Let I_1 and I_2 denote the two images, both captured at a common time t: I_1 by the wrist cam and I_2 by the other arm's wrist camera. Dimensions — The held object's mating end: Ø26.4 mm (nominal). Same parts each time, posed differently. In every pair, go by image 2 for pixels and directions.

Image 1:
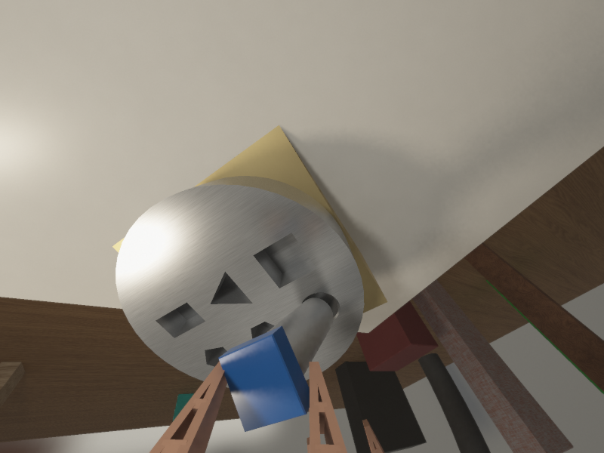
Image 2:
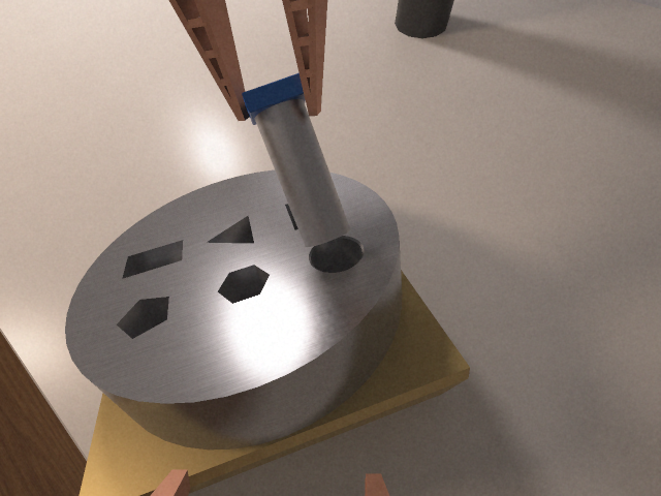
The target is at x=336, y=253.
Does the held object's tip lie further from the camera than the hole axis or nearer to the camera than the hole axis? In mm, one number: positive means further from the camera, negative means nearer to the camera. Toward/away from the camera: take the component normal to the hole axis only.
3.1

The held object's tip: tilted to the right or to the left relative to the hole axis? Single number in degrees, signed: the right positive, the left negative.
8.9

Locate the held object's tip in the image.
x=327, y=237

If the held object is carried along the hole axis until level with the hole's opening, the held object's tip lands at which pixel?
x=330, y=250

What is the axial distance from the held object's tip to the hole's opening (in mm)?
9.4

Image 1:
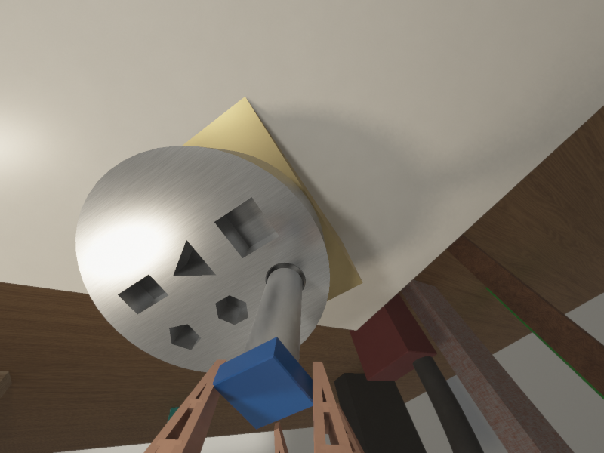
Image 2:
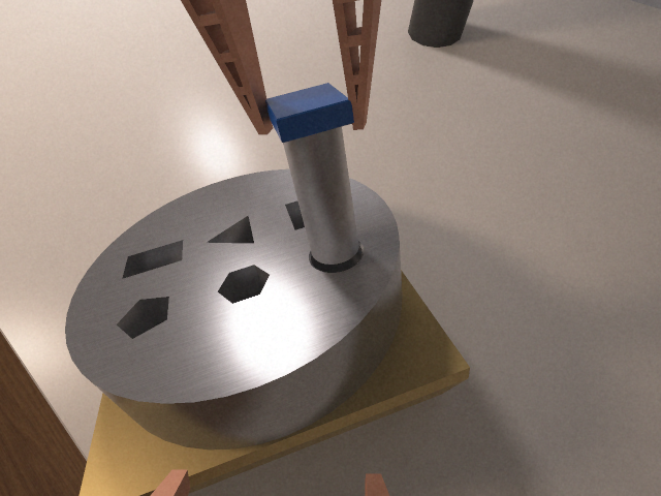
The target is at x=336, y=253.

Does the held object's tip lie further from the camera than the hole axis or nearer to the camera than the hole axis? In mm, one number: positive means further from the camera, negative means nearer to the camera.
0.0

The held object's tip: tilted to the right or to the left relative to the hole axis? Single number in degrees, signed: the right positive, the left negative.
0.0

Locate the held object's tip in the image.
x=335, y=247

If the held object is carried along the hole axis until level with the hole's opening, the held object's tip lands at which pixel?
x=336, y=253

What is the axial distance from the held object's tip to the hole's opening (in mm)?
3.8

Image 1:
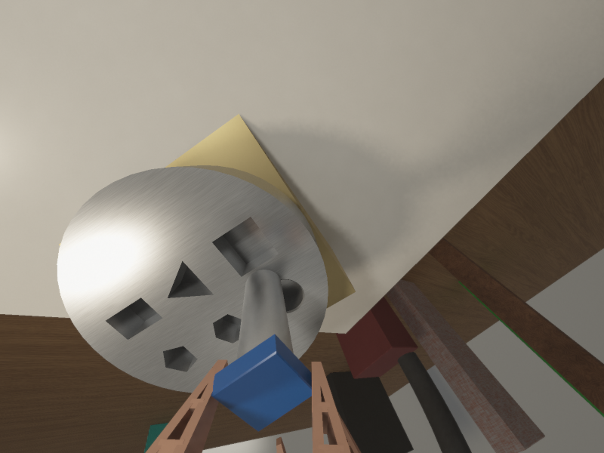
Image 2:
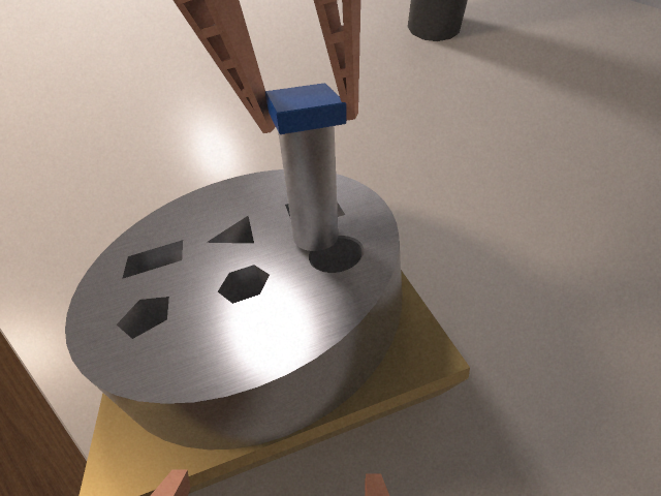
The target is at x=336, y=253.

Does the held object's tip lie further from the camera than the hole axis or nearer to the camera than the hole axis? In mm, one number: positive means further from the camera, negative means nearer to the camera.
17.0

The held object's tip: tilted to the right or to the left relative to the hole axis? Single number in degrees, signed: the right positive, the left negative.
-6.6

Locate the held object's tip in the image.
x=315, y=236

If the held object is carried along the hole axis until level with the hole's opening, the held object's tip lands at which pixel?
x=316, y=238

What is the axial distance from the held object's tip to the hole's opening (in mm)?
1.8

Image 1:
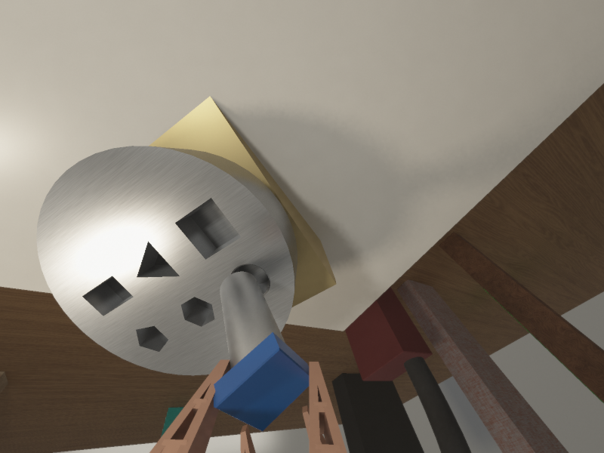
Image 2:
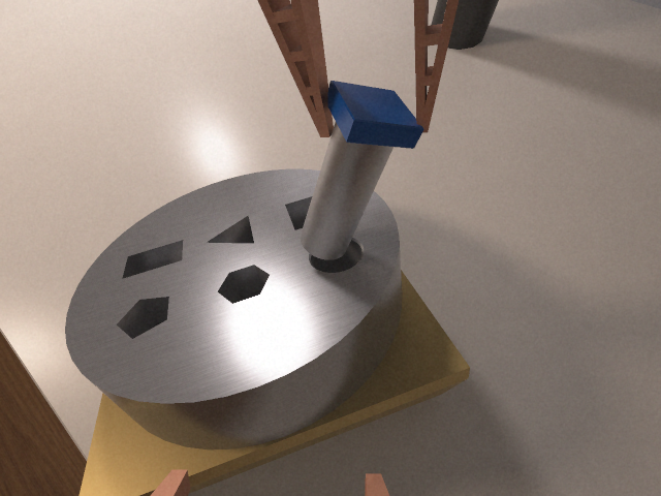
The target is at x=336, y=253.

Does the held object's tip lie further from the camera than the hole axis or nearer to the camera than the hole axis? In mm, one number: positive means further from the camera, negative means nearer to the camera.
2.4

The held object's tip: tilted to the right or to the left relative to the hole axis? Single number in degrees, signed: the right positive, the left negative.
-23.7

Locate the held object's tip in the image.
x=323, y=241

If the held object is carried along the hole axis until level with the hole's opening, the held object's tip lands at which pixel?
x=326, y=252

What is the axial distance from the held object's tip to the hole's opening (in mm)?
8.0
